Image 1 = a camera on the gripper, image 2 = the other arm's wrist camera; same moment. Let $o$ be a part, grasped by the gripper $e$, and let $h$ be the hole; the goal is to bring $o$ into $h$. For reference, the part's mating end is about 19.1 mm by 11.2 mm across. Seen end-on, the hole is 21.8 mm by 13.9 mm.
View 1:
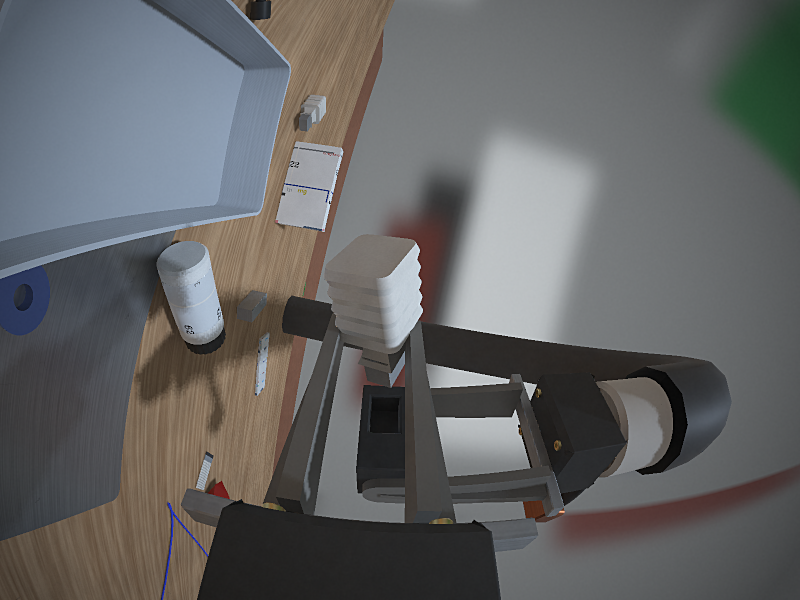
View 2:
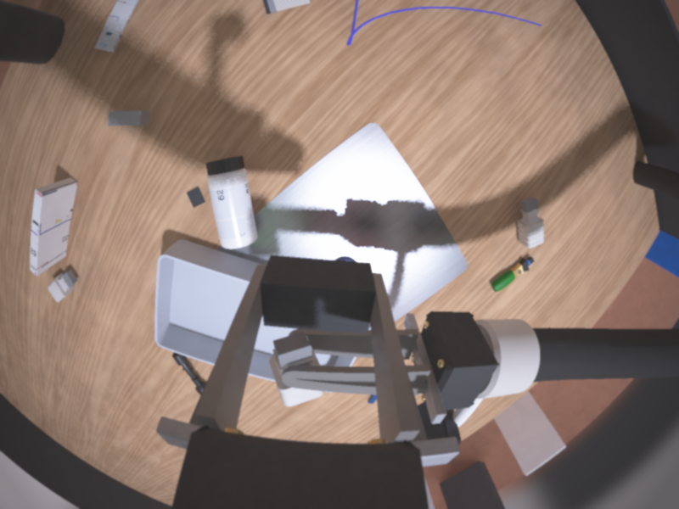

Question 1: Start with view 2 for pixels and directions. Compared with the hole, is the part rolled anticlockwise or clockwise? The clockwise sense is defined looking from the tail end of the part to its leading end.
clockwise
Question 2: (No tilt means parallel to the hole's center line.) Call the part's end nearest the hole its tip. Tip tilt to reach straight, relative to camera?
8° away from the camera.
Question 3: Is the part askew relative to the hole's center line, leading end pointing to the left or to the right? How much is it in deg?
4° left
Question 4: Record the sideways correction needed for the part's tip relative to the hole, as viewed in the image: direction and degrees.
Right, 4°
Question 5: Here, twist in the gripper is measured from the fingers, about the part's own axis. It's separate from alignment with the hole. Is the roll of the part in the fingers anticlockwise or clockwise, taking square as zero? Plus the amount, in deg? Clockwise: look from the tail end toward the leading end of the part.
23° clockwise
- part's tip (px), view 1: (388, 369)
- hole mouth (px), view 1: (385, 413)
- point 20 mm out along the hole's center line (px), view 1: (387, 384)
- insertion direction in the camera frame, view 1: [-0.07, 0.84, 0.54]
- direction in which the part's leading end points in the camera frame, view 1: [0.08, 0.81, 0.59]
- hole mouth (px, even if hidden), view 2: (304, 313)
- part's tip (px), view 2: (291, 343)
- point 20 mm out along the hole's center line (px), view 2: (303, 340)
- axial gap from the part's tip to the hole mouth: 23 mm
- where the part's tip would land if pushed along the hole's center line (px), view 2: (291, 312)
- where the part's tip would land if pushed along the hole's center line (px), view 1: (386, 402)
